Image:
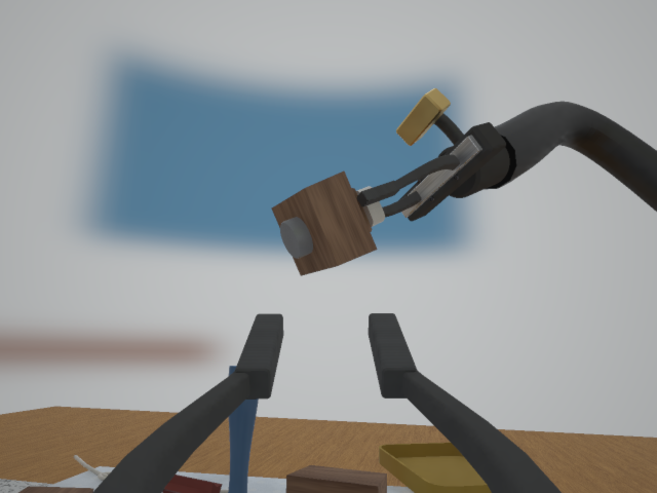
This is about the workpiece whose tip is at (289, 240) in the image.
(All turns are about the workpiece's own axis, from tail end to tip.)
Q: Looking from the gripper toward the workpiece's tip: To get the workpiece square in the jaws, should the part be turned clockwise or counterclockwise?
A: clockwise
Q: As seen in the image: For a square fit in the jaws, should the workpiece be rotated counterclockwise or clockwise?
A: counterclockwise
